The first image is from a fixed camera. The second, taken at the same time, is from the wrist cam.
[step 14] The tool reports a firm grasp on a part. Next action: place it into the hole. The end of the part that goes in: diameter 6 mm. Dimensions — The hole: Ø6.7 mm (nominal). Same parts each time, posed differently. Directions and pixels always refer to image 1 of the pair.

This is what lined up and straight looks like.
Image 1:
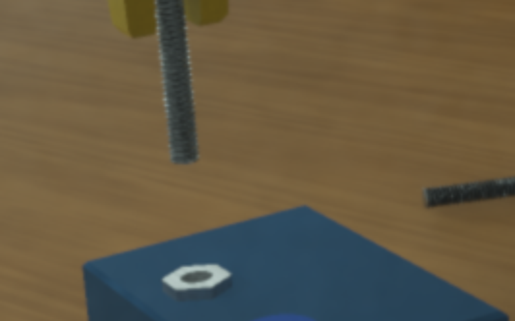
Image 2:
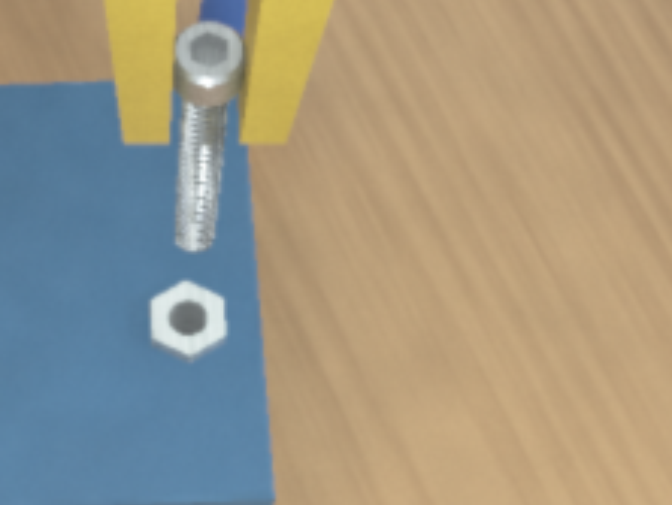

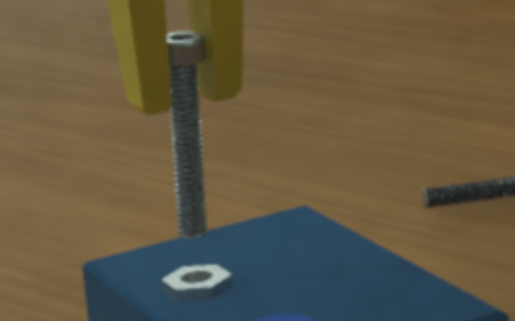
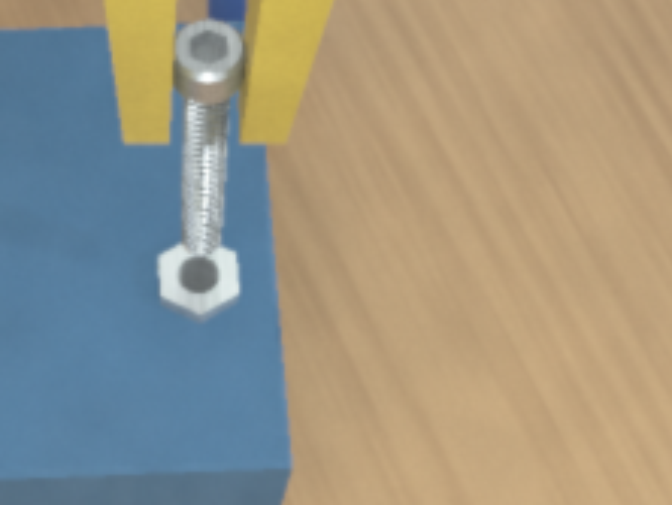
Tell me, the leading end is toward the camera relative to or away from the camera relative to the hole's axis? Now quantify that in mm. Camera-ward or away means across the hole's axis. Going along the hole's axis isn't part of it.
0 mm
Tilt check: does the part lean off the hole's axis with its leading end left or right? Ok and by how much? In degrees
Left, 2 degrees

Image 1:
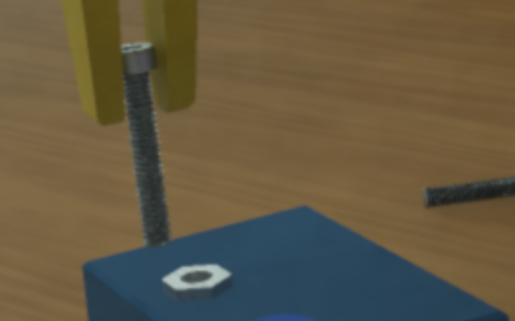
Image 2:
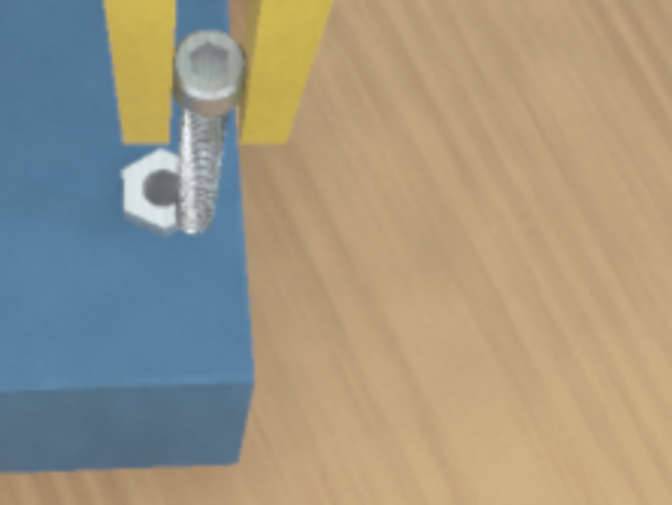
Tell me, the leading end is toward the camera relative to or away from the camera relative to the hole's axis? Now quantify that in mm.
Away, 6 mm
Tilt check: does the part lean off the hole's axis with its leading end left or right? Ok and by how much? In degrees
Right, 2 degrees

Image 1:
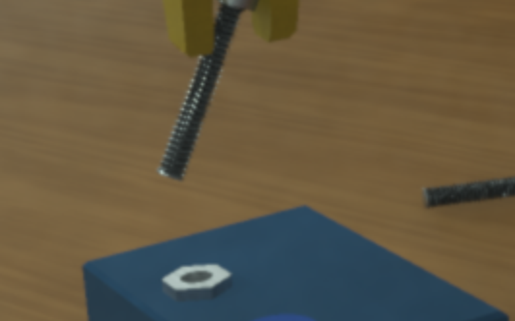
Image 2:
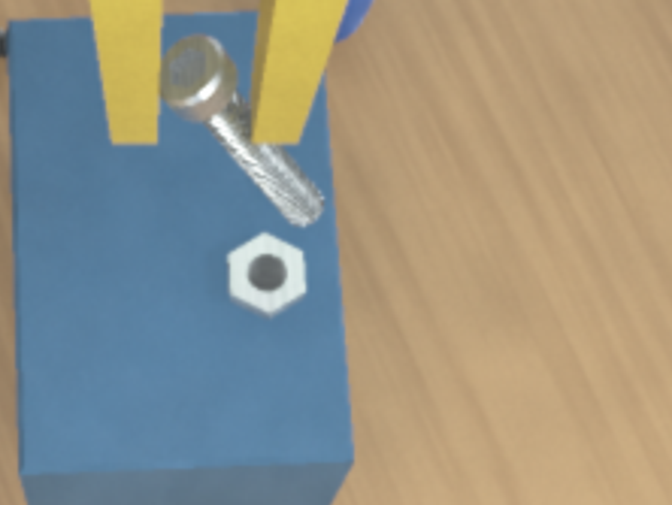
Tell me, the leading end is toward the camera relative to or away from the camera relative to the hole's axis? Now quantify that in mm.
Toward, 1 mm
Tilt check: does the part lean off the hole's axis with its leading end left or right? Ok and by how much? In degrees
Left, 25 degrees

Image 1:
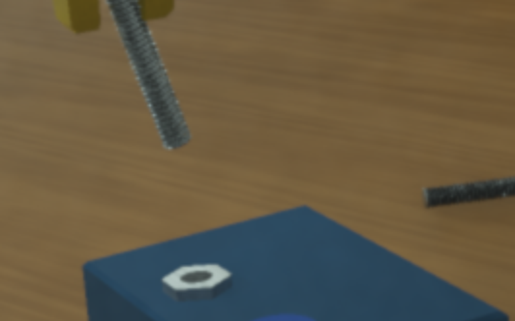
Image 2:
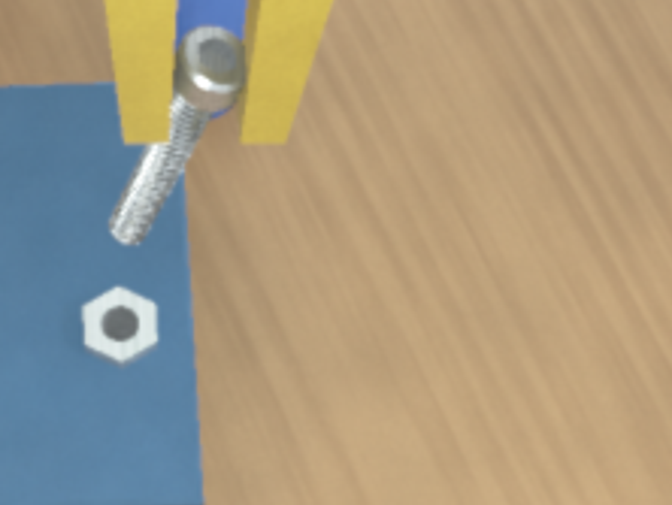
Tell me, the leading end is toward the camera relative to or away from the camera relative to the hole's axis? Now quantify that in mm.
Toward, 1 mm
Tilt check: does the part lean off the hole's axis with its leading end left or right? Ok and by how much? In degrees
Right, 15 degrees

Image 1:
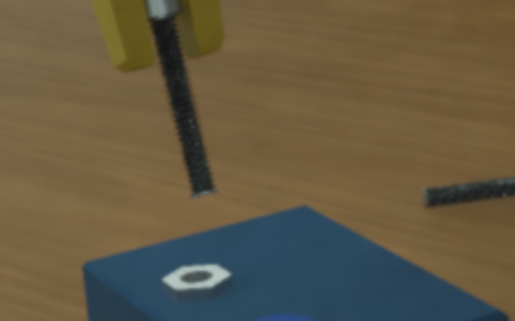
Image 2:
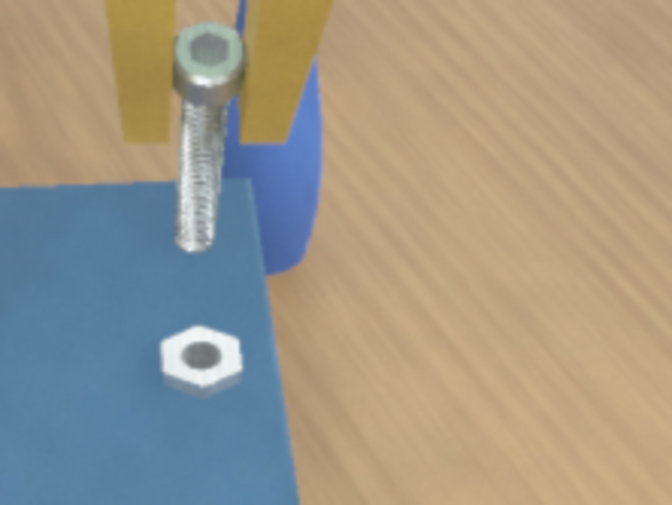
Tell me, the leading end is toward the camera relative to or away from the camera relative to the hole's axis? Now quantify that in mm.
Toward, 5 mm
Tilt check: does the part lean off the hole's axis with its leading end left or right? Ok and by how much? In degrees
Right, 8 degrees
